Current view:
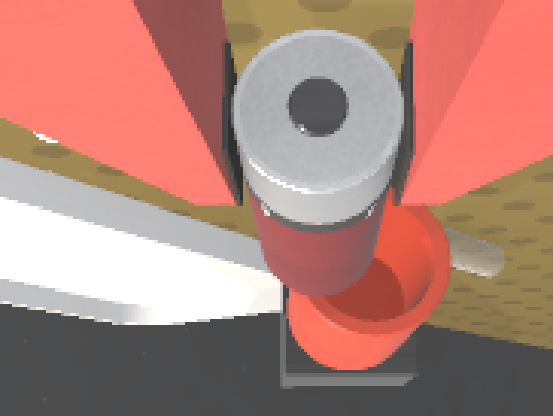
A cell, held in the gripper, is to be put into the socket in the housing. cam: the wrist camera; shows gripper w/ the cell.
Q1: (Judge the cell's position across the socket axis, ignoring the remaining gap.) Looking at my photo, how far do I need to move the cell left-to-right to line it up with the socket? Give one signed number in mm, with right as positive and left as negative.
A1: +10.3 mm
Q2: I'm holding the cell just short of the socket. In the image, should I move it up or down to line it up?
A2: down
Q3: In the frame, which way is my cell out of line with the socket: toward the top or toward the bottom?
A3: top
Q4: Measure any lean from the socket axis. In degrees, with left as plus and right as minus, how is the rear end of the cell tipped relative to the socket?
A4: +3.2°
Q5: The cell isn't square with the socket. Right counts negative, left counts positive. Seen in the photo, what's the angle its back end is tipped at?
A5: 3.2°
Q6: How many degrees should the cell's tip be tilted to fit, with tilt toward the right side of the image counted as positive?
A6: -3.2°
